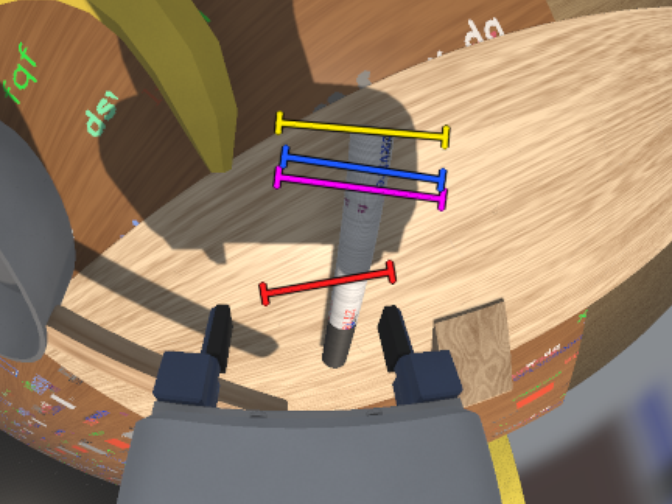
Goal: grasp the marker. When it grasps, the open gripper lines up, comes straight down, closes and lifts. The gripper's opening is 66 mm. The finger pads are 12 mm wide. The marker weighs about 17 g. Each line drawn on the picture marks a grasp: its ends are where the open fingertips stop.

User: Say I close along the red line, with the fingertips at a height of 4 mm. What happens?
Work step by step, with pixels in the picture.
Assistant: Open fingertips: (264, 294) and (391, 271)
Way in: clear.
The fingers overlap it by 12 mm from their tips.
Width at the pads: 18 mm
Once gripped, the pads press on it head-on.
Weight: about 17 g
Center of mass: (351, 277), 5 mm horizontally from the middle of where it's gripped
The pads can hold that.
Answer: It's held firmly, and lifts cleanly.
